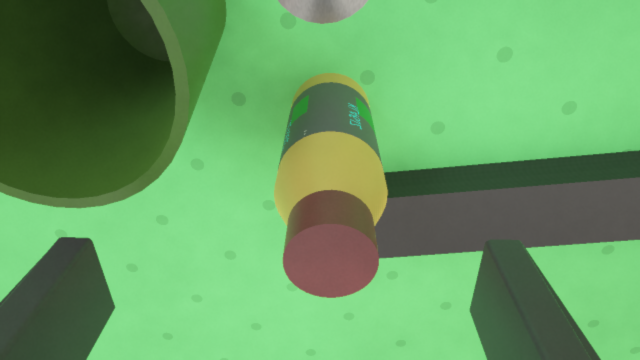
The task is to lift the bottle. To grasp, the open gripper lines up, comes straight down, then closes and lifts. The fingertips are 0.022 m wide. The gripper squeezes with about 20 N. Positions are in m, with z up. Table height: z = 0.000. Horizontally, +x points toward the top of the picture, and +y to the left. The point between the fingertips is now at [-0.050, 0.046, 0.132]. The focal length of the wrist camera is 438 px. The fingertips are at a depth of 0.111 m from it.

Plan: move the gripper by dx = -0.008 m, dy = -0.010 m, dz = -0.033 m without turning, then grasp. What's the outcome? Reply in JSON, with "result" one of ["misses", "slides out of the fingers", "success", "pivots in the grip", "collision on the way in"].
{"result": "success"}

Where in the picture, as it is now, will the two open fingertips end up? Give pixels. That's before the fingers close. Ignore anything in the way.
[186, 222] and [474, 223]

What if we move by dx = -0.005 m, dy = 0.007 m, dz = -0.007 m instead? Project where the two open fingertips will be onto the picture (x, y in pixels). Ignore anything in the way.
[95, 271] and [439, 273]

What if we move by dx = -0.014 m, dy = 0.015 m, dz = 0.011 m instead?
[40, 347] and [416, 351]

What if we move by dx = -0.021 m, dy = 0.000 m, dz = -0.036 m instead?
[166, 248] and [434, 249]

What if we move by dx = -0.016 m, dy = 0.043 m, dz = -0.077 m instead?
[93, 175] and [314, 176]

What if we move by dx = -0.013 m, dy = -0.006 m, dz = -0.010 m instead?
[153, 284] and [480, 286]
